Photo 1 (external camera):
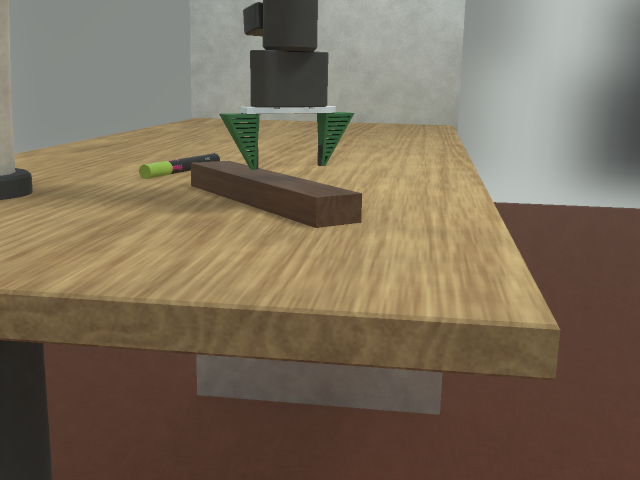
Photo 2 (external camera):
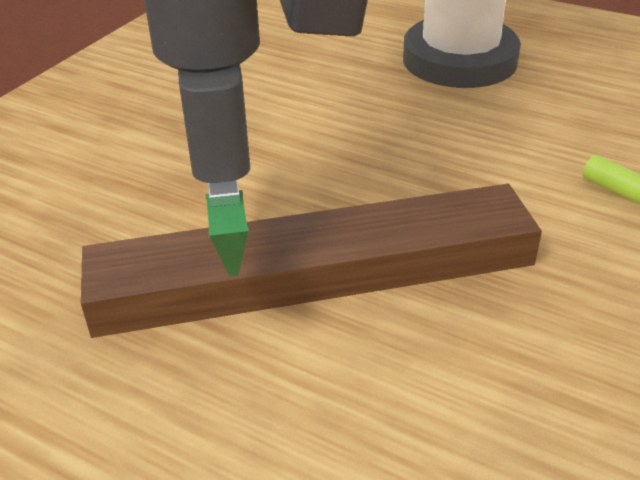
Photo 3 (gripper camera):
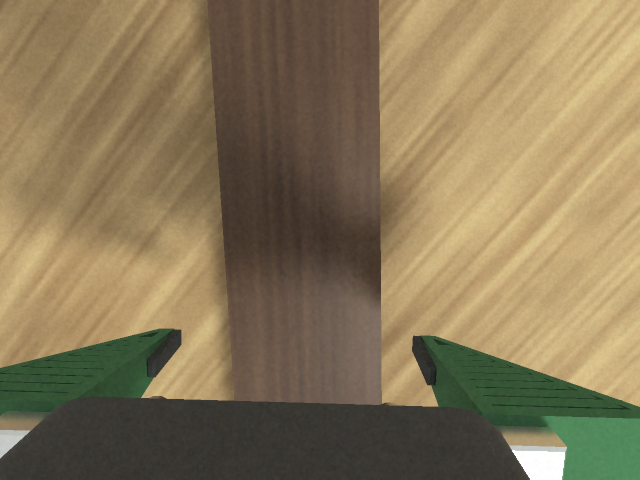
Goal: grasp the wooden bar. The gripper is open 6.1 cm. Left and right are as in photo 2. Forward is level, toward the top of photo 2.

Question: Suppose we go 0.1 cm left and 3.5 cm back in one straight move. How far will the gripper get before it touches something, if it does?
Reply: All the way
